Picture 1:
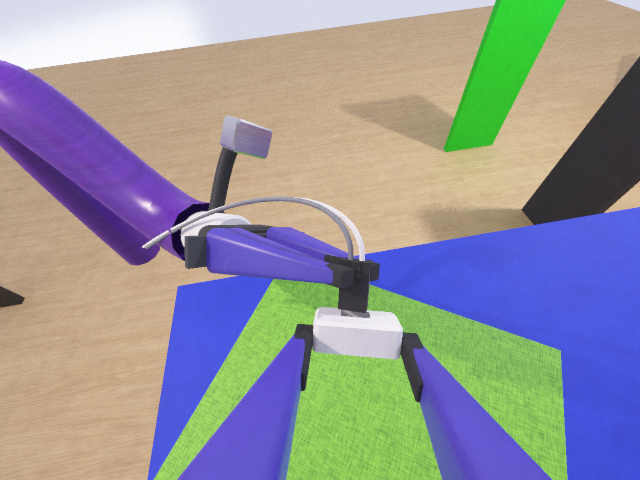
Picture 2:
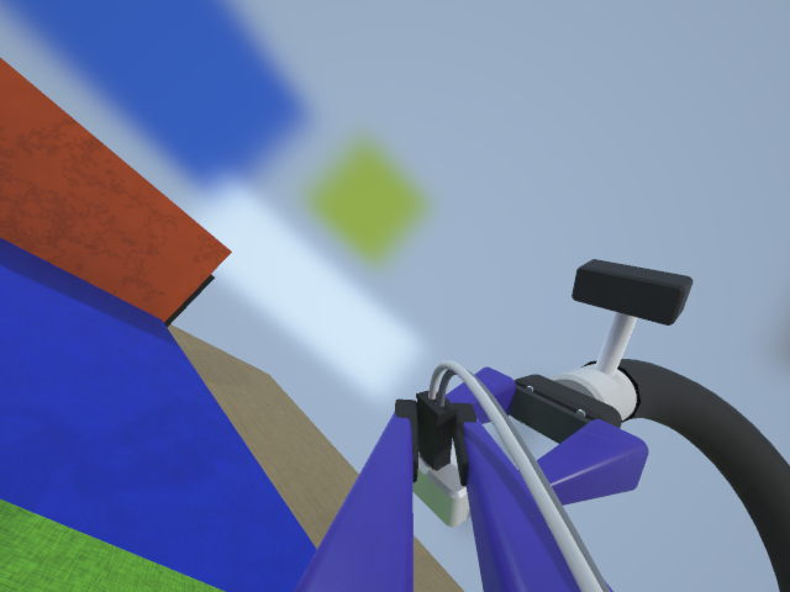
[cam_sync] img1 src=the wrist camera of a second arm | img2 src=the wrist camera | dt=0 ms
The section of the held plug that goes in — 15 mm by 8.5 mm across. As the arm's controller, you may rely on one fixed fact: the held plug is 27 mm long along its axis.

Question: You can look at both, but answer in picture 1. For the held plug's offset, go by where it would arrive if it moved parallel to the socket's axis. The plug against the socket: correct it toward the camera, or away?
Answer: toward the camera
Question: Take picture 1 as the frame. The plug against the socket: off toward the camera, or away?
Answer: away
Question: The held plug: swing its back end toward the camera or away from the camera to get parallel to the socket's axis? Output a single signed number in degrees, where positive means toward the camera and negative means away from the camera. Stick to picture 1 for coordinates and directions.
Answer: 0
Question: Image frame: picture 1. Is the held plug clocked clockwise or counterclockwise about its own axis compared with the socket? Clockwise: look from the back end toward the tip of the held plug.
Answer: Clockwise
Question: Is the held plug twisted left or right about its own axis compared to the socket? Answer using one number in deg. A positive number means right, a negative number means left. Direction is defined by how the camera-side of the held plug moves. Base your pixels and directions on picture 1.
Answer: -11
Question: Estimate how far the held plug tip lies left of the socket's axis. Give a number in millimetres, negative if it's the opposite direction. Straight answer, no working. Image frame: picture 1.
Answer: 2
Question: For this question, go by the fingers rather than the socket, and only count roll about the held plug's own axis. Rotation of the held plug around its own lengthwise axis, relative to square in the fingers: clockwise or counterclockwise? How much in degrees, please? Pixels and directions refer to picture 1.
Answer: Counterclockwise, 30°
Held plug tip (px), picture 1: (352, 308)
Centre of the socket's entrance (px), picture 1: (355, 313)
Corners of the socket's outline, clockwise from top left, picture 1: (341, 309), (368, 312), (370, 318), (341, 316)
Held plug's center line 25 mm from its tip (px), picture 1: (356, 263)
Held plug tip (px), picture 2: (431, 455)
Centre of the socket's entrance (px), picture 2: (431, 456)
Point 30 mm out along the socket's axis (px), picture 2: (436, 396)
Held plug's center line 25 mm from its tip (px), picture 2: (435, 404)
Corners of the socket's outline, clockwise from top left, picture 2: (412, 450), (426, 442), (451, 462), (436, 471)
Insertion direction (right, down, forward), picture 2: [-0.03, 0.95, 0.30]
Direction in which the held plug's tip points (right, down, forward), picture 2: [-0.03, 0.95, 0.30]
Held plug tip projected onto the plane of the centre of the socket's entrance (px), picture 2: (431, 459)
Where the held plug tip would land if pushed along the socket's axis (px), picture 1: (352, 312)
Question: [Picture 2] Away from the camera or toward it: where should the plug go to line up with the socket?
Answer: Away from it
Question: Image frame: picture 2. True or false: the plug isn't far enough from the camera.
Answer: True
